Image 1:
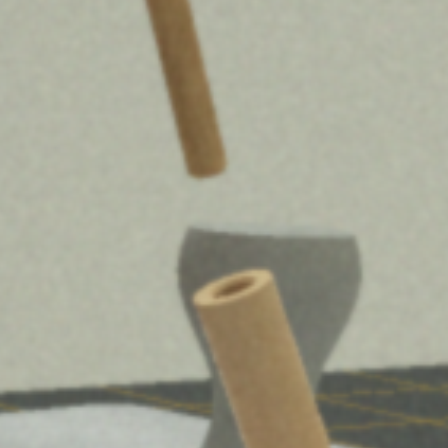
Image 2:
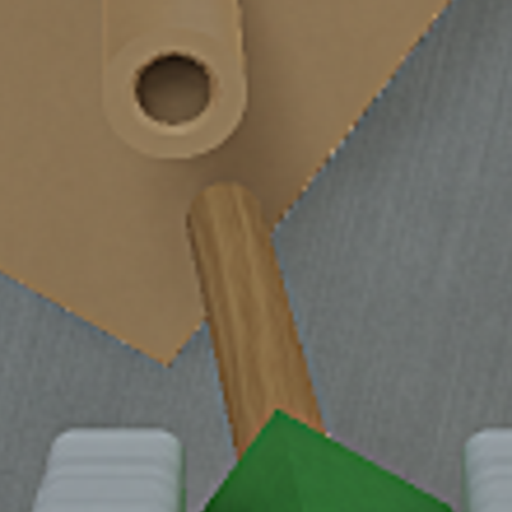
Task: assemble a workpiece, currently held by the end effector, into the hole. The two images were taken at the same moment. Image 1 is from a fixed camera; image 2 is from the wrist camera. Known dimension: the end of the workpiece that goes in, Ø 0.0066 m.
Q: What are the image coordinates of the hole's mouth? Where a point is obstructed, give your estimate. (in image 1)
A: [232, 287]
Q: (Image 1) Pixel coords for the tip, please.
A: [209, 174]
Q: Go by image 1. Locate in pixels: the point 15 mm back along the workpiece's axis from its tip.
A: [186, 82]
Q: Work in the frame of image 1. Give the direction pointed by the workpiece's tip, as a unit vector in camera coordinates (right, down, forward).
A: [0.20, 0.93, 0.31]
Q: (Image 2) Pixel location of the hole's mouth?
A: [174, 94]
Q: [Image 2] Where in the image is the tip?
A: [224, 214]
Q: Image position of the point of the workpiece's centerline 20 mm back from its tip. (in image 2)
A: [250, 320]
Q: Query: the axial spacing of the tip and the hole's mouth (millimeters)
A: 20
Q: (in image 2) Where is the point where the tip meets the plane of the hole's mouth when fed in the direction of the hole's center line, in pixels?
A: [216, 111]
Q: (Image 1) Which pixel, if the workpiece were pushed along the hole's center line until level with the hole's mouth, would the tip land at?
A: [248, 288]
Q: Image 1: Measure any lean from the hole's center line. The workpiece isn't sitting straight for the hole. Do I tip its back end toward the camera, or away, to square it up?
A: Toward
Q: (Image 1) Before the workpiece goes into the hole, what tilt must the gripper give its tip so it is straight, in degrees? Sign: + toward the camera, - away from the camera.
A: -2°
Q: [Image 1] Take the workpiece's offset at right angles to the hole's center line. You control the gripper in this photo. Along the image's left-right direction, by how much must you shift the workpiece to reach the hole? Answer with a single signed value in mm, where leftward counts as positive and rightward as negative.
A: +2 mm
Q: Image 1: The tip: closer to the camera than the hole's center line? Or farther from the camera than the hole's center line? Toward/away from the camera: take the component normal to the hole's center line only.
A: closer
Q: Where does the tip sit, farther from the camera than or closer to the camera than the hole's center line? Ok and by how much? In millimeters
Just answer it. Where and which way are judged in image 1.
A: 4 mm closer
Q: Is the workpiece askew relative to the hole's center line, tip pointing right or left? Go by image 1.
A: left
